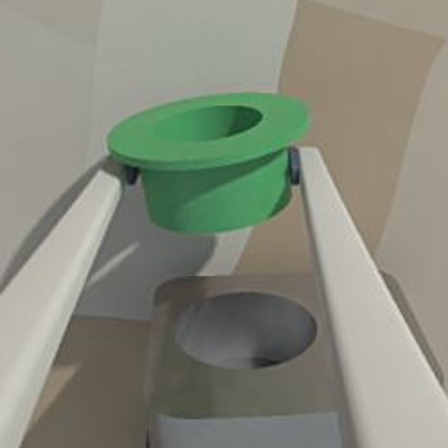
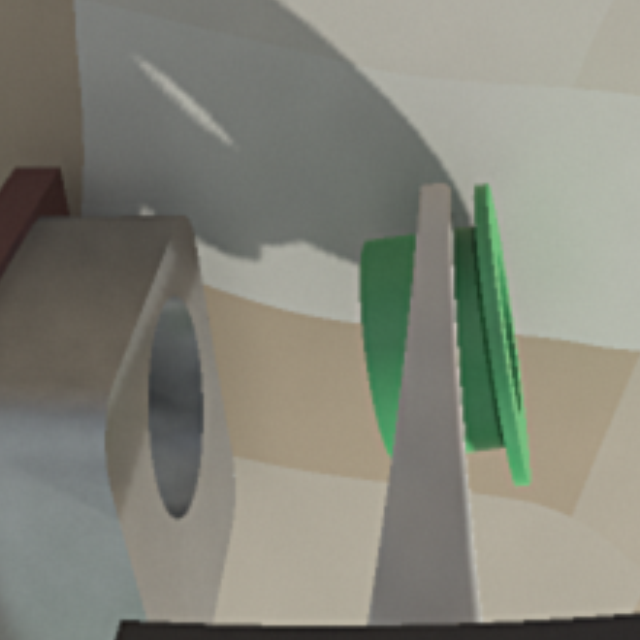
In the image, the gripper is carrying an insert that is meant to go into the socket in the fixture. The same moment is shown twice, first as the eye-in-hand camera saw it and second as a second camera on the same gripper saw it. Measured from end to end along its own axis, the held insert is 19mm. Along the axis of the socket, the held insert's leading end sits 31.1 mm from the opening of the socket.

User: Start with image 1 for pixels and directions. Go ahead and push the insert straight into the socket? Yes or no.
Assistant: No. Tilt the insert's back end 7° right, pivoting on its leading end. Move the insert 5.3 mm right and 7.2 mm towards the camera. Then guide it straight in.
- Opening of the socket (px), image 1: [245, 327]
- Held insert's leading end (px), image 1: [219, 200]
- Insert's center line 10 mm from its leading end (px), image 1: [213, 161]
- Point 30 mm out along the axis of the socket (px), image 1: [243, 217]
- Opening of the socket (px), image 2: [178, 407]
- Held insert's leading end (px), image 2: [382, 350]
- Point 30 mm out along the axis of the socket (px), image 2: [375, 406]
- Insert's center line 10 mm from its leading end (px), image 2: [447, 342]
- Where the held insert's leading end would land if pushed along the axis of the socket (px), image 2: [181, 352]
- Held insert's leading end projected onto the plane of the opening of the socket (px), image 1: [223, 312]
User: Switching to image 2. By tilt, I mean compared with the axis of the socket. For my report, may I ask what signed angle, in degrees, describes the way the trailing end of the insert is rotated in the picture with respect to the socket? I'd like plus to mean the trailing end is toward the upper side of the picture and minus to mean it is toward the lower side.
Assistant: +5°
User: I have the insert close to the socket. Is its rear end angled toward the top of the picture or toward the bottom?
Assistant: Top
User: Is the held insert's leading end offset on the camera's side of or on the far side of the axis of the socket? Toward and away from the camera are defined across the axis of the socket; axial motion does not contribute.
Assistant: Far side
